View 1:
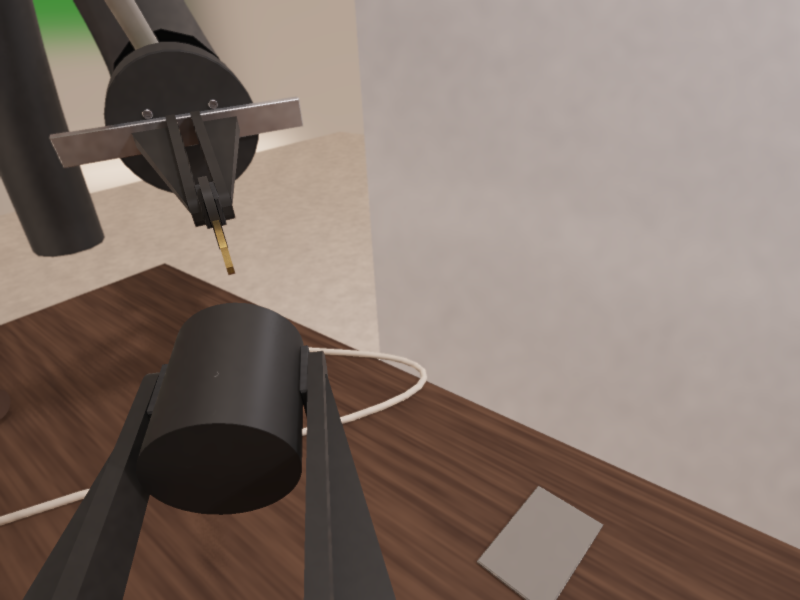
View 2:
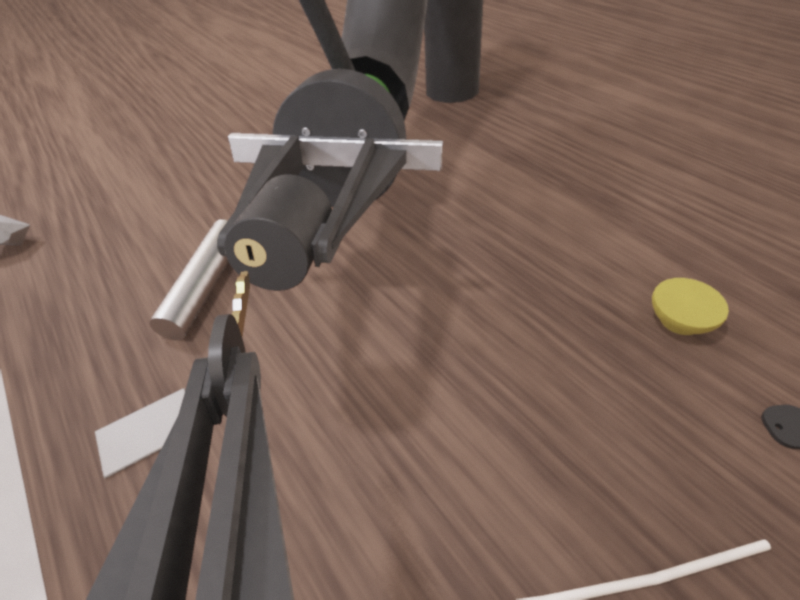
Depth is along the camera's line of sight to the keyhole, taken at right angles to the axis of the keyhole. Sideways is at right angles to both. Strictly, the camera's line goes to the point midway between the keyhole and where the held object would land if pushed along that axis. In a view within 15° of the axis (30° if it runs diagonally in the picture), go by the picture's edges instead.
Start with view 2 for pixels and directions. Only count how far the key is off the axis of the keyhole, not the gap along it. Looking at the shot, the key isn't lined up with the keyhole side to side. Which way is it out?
Right

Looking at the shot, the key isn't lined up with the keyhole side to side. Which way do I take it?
Left

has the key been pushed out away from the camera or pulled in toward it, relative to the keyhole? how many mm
pulled in toward the camera, 13.4 mm

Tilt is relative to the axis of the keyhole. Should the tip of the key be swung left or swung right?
It should be swung right.

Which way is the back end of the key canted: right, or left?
It's canted right.

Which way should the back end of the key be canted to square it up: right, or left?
It should be canted left.
